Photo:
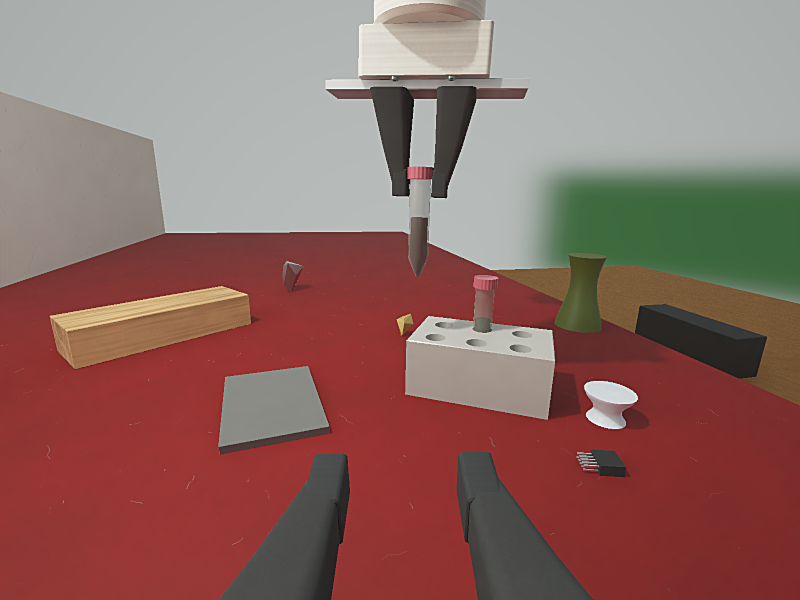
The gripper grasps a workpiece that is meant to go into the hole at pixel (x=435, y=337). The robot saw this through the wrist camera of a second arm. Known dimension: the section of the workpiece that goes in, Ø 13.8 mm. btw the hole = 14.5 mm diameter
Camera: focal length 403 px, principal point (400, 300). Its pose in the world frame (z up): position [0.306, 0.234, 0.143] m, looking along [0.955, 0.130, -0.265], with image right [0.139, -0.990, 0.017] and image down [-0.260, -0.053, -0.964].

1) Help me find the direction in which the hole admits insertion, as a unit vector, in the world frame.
[0.00, 0.00, -1.00]
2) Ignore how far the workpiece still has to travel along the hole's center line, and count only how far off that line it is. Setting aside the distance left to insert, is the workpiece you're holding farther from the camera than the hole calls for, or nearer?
Farther
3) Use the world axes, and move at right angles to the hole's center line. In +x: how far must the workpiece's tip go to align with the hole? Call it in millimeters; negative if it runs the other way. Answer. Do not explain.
-6
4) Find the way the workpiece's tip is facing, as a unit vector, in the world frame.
[0.00, 0.00, -1.00]
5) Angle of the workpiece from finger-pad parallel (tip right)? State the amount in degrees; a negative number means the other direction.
1
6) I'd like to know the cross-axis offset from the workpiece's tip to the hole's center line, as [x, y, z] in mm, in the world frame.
[-5.7, -14.5, 0.0]
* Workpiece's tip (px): (417, 275)
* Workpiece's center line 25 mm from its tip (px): (418, 239)
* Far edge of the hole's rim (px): (435, 333)
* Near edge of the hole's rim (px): (435, 341)
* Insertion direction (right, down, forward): [-0.02, 0.96, 0.26]
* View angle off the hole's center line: 70 degrees
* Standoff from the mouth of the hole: 43 mm
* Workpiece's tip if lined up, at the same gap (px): (438, 278)
